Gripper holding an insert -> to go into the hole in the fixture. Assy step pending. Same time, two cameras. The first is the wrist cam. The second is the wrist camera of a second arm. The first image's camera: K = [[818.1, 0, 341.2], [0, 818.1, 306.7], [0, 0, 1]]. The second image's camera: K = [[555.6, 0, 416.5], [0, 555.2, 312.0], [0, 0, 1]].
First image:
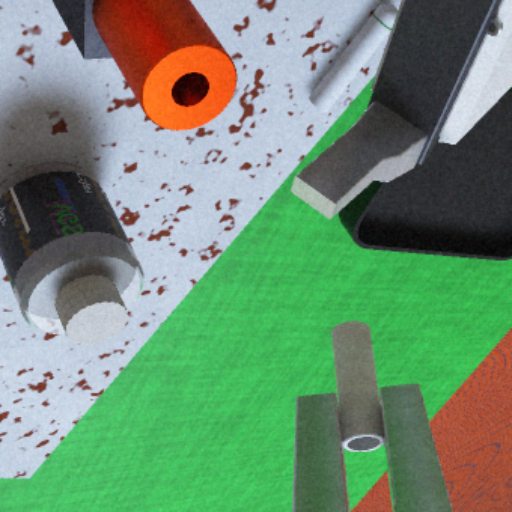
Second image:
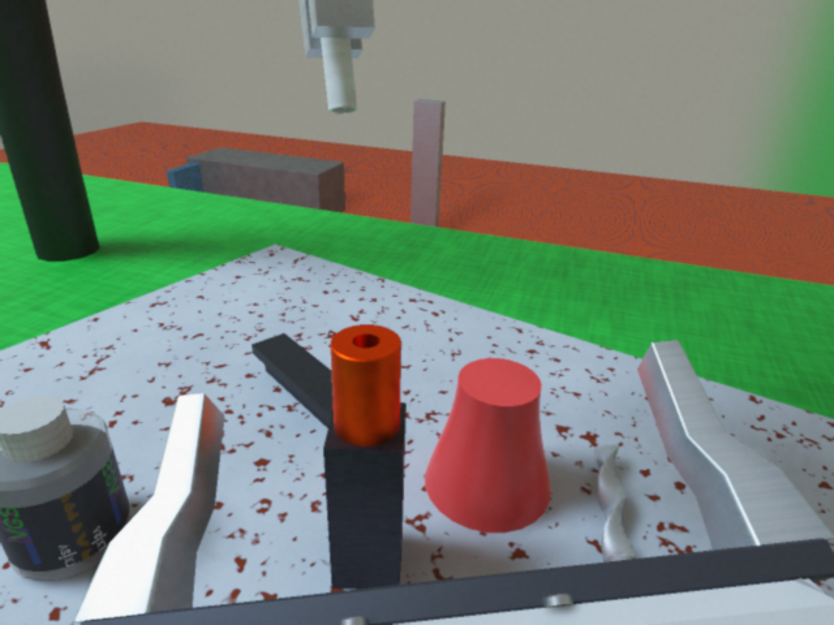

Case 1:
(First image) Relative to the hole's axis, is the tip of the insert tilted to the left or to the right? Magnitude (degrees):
Right, 22°
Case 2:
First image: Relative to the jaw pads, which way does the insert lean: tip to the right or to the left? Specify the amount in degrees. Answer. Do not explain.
0°
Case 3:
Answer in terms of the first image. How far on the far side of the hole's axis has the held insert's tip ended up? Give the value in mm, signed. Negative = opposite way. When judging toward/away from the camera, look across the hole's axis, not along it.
6
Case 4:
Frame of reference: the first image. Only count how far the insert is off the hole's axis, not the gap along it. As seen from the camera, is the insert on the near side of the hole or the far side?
far
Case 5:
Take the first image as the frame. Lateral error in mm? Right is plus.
1 mm
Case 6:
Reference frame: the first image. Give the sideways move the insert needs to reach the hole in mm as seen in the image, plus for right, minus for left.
-1 mm
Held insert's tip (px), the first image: [350, 331]
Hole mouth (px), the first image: [190, 89]
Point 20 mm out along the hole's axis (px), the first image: [229, 151]
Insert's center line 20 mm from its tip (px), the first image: [363, 441]
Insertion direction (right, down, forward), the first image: [-0.47, -0.72, 0.51]
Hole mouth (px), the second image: [366, 340]
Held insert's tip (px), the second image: [343, 110]
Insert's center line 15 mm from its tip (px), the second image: [336, 42]
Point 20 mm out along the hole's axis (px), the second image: [365, 278]
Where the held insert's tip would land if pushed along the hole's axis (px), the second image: [349, 347]
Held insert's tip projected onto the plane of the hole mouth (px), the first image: [205, 105]
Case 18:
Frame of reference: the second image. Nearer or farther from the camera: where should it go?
farther
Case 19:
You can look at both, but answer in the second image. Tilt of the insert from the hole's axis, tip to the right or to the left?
Right
